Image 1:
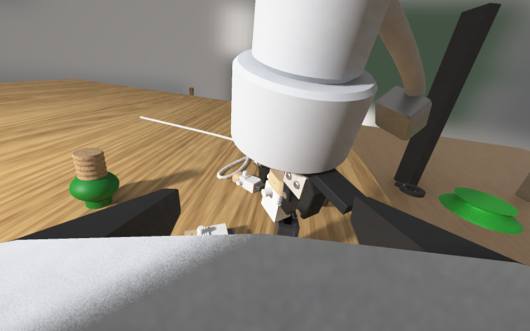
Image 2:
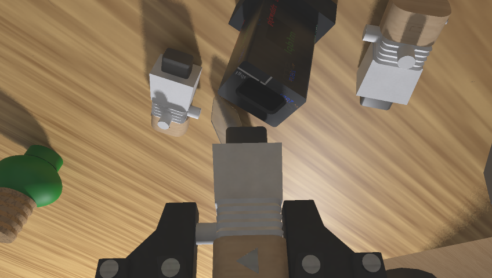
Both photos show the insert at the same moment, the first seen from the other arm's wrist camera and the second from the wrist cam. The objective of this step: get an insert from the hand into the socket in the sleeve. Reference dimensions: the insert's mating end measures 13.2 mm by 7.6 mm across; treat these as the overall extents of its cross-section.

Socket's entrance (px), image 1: (288, 218)
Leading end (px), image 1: (273, 216)
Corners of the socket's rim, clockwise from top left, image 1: (282, 213), (291, 214), (293, 224), (284, 223)
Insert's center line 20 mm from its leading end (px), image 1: (277, 200)
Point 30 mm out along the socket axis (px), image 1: (294, 188)
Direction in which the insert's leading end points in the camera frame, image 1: [-0.12, 0.76, 0.64]
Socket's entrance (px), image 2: (260, 96)
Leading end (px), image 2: (246, 132)
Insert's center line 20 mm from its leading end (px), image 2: (247, 188)
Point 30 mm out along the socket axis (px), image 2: (240, 176)
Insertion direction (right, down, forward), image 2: [0.20, -0.75, 0.63]
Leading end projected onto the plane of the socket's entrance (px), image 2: (248, 123)
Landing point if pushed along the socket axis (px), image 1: (273, 220)
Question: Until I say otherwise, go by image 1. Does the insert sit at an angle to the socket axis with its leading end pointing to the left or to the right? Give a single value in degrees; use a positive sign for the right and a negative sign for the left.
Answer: -3
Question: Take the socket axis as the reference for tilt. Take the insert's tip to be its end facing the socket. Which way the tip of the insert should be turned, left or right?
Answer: It should be turned to the right.
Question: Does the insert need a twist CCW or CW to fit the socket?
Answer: It needs a 31° twist CW.
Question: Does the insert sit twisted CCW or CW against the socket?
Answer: It sits twisted 31° CCW.
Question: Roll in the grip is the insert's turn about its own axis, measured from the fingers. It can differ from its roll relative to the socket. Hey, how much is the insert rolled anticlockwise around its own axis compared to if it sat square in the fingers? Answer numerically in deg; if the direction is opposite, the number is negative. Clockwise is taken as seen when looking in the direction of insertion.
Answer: 0
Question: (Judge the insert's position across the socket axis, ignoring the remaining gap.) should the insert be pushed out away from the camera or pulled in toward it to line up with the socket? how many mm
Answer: pushed out away from the camera, 6.0 mm
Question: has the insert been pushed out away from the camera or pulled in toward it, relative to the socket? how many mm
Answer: pulled in toward the camera, 6.0 mm
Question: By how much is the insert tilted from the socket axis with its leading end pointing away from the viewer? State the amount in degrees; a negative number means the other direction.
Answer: 15
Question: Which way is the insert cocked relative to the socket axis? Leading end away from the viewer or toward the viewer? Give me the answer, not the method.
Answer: Away
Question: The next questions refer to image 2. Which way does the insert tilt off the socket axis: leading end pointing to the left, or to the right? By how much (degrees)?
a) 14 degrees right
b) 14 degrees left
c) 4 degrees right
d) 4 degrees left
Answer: b
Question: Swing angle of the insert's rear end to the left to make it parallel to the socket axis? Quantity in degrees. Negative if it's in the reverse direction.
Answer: 14
